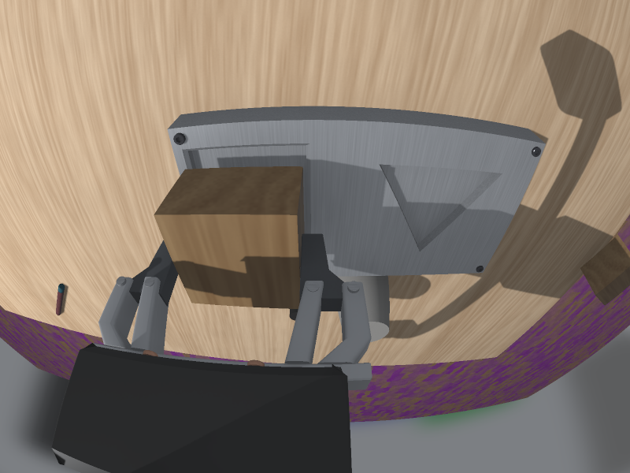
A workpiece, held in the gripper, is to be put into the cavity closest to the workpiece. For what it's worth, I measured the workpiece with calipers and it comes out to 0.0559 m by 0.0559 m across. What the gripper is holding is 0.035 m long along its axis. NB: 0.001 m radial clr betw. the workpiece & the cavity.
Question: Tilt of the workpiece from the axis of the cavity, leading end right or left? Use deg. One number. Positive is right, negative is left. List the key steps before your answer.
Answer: Leading end at [248, 216]
30 mm back along its center line: [235, 258]
If it were straight, that would be at [238, 261]
The difference has a component of 3.0 px left
At about 2.29 px/mm, that's 3.0 / 2.29 = 1.3 mm
Its back end leans asin(1.3 / 30) = 2° that way, so its leading end points right
Answer: +2

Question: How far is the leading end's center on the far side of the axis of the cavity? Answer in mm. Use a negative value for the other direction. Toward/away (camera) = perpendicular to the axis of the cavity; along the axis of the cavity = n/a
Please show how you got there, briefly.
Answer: Leading end at [248, 216], cavity at [251, 198]
Gap along the axis ≈ 10.0 mm
Pushed straight in, it lands at [251, 203]
Its miss has a component of 5.2 px farther from the camera
Scale that way ≈ 1.49 px/mm
Offset = 5.2 / 1.49 = 3.5 mm
Answer: +3.5

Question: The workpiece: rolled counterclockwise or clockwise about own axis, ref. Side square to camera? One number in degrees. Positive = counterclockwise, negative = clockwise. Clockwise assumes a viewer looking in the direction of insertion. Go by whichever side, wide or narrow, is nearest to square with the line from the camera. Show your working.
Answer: Across its leading end, its midline runs from [197, 215] to [304, 216]
Square to the camera, that would run from [196, 199] to [300, 232]
So it's rolled about 21° counterclockwise
Answer: +21

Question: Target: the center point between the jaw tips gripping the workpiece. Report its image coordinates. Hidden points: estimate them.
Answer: [241, 241]

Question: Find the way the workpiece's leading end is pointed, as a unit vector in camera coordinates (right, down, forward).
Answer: [0.03, -0.68, 0.74]

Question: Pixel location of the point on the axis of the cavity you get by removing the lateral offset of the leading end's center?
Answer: [248, 210]
